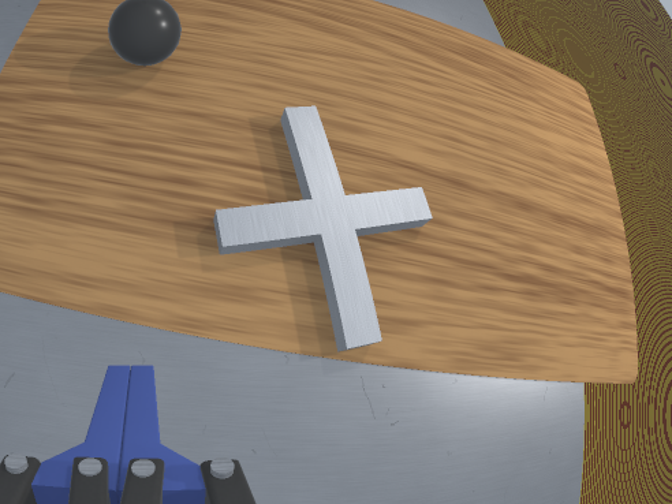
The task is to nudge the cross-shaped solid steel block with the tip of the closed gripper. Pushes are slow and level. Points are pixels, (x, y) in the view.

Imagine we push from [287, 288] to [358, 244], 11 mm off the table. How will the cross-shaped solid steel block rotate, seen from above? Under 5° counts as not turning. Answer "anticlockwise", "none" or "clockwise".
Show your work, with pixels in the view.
In the view, it goes mostly right.
The center of mass is at [329, 218].
The push's line passes below the center of mass.
Pushing right, below the center of mass, turns it counterclockwise.
Answer: anticlockwise
